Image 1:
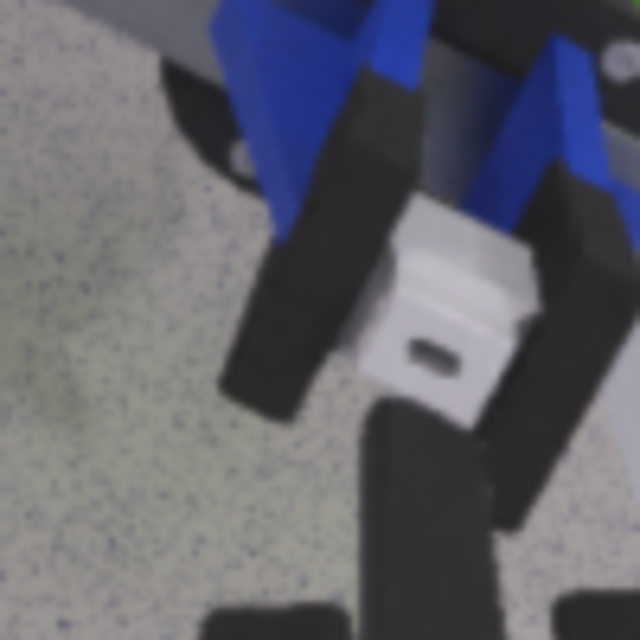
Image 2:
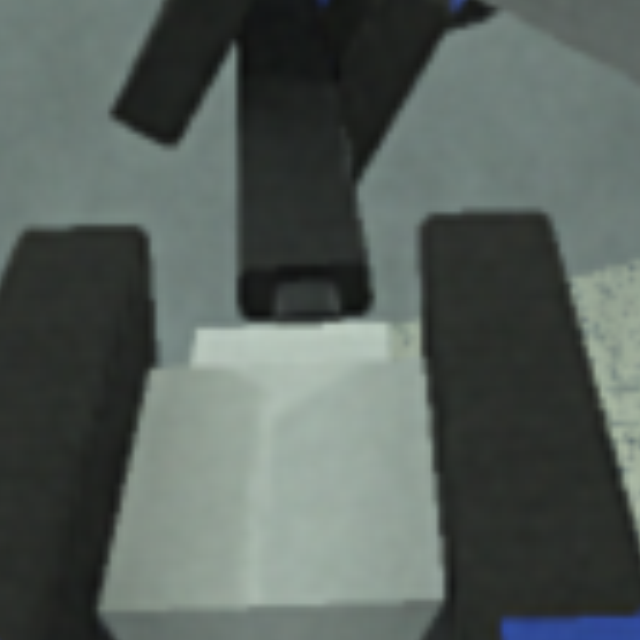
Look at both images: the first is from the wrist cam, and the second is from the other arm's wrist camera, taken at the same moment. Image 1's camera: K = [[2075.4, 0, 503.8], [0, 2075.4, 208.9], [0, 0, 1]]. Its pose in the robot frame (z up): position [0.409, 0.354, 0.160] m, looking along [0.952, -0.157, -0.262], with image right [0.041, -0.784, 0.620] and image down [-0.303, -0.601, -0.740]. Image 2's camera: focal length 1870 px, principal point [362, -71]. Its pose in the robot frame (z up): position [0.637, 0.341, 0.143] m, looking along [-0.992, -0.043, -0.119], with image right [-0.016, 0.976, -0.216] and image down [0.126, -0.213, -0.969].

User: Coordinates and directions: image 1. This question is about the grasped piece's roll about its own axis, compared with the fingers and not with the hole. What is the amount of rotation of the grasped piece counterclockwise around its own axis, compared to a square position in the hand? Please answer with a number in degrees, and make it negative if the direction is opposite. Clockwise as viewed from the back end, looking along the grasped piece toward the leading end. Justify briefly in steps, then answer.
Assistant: Across its leading end, its midline runs from [394, 400] to [445, 424]
Square in the fingers, that would run from [391, 414] to [448, 410]
So it's rolled about 31° clockwise
So: -31

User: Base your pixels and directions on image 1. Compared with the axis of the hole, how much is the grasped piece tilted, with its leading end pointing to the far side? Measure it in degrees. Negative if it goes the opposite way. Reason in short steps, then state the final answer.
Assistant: If it were straight, the grasped piece would be seen about 18° from end-on
It's seen about 22° from end-on
Its back end leans 22 - 18 = 4° to the far side, so its leading end points to the near side
So: -4

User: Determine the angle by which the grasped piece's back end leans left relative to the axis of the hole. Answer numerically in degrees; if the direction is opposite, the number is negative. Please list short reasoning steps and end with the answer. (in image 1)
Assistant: Leading end at [420, 412]
20 mm back along its center line: [427, 542]
If it were straight, that would be at [416, 521]
The difference has a component of 11.6 px right
At about 17.5 px/mm, that's 11.6 / 17.5 = 0.7 mm
Its back end leans asin(0.7 / 20) = 2° that way, so its leading end points left
So: -2

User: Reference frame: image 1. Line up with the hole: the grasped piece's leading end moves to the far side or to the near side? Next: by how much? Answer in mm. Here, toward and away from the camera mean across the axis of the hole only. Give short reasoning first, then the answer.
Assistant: Image 1: leading end at [420, 412], hole at [433, 359]
Image 2: leading end at [308, 323], hole at [296, 387]
Let g be the gap along the axis, d the offset away from image 1's camera, and s the offset to the right in image 1
s ≈ -0.8 mm
In image 1 it looks 3.6 mm out along the axis: 0.29 g + 0.96 d + 0.01 s = 3.6
In image 2 it looks 3.5 mm out along the axis: 0.46 g - 0.83 d + 0.32 s = 3.5
Solving: g = 9.7 mm, d = 0.8 mm
So: 0.8 mm to the near side
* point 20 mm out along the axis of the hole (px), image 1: [432, 452]
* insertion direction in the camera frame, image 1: [-0.03, -0.22, 0.98]
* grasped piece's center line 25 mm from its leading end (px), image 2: [294, 178]
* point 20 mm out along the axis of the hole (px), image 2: [304, 231]
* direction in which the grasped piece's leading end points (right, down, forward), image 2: [0.06, 0.19, -0.98]
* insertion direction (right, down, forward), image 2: [0.01, 0.24, -0.97]
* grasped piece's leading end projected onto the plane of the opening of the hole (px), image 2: [304, 407]
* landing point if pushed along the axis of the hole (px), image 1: [421, 370]
